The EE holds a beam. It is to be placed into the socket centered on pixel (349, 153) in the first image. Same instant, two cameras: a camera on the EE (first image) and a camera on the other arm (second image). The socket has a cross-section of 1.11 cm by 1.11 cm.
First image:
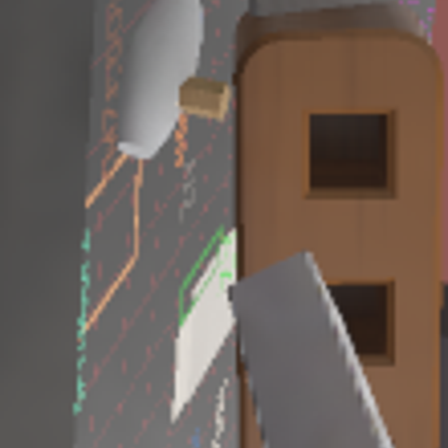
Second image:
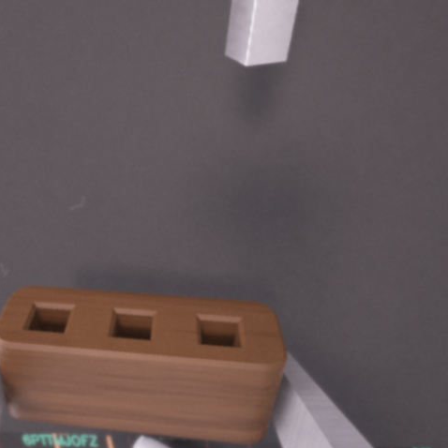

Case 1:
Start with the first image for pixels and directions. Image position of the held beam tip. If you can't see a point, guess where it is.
(285,307)

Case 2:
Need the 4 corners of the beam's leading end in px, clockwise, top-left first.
(224,287), (307,248), (345,327), (263,365)

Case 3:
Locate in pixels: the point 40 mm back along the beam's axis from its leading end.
(327,440)

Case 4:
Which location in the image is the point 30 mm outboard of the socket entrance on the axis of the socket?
(361,207)

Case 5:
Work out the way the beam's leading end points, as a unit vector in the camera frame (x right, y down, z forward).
[-0.08, -0.27, 0.96]

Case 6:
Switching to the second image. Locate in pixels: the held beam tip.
(255,57)

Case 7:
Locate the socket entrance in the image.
(220,330)

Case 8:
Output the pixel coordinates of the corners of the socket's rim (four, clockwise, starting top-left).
(200,316), (238,319), (242,345), (201,341)

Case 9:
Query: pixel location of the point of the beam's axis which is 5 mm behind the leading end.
(259,32)

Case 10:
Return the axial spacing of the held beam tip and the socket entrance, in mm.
70.3 mm

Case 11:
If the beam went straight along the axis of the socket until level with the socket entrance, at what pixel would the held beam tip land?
(216,307)

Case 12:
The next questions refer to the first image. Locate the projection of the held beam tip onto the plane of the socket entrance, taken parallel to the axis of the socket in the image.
(273,159)

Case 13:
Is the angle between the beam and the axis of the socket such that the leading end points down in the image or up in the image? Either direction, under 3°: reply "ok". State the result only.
ok

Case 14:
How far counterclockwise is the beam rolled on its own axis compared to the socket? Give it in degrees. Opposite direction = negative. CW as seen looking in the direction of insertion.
+24

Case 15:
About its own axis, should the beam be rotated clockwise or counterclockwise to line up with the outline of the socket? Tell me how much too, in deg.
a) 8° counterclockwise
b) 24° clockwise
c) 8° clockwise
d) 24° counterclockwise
b

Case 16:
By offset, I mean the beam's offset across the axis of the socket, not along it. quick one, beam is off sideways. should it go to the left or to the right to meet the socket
to the right

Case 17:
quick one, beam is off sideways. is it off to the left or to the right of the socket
to the left

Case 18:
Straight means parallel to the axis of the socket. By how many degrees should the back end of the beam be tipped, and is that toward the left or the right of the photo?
4°, toward the left.

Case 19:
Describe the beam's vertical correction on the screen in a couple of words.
Move it up

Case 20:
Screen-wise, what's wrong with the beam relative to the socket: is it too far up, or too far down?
It's too far down on the screen.

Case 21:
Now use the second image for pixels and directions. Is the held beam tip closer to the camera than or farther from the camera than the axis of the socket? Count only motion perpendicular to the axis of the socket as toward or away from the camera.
Farther

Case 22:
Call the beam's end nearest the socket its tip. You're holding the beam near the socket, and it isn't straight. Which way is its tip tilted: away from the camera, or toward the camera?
away

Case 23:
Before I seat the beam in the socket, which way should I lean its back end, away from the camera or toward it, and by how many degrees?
Away from the camera, by 4 degrees.

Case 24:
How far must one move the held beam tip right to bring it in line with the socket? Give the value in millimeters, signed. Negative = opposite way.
+2.3

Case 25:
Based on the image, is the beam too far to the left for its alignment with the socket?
Yes
